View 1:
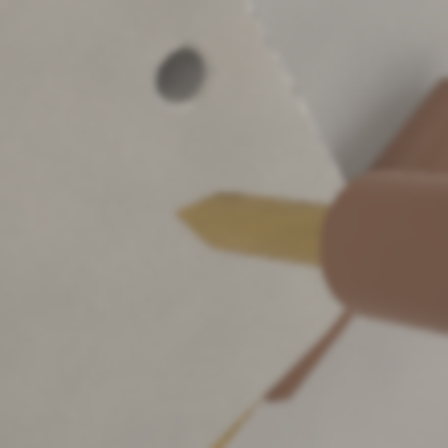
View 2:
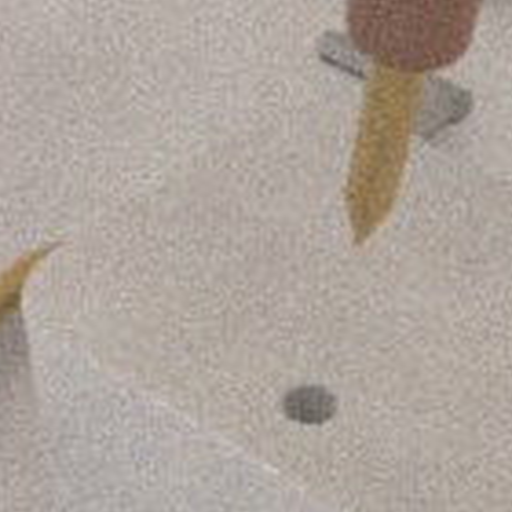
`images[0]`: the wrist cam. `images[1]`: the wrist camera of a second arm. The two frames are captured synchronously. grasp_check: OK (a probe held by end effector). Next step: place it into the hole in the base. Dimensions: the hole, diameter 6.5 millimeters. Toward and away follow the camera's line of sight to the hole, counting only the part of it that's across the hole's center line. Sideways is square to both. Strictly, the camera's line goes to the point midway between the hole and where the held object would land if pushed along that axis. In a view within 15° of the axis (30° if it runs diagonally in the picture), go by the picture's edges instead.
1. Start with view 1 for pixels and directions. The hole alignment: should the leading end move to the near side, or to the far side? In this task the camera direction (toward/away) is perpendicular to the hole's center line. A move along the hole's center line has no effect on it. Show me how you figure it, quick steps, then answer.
View 1: leading end at [178, 213], hole at [183, 77]
View 2: leading end at [358, 244], hole at [310, 400]
Let g be the gap along the axis, d the offset away from view 1's camera, and s the offset downward in view 1
s ≈ 12.5 mm
In view 1 it looks 5.8 mm out along the axis: 0.6 g + 0.8 d - 0.05 s = 5.8
In view 2 it looks 5.4 mm across the axis (right is positive): -0.96 d + 0.27 s = 5.4
Solving: g = 13.5 mm, d = -2.1 mm
Answer: far side

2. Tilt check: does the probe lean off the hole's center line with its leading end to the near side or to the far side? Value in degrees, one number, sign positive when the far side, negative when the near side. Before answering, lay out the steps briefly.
If it were straight, the probe would be seen about 39° from end-on
It's seen about 30° from end-on
Its back end leans 39 - 30 = 9° to the near side, so its leading end points to the far side
Answer: +9

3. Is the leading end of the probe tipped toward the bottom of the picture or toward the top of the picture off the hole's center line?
down
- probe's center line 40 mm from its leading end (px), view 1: [424, 250]
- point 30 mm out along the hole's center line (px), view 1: [352, 162]
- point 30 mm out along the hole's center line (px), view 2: [311, 182]
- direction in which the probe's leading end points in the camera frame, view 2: [-0.14, 0.47, 0.87]
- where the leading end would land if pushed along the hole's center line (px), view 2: [356, 334]
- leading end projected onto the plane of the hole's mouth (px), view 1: [112, 172]
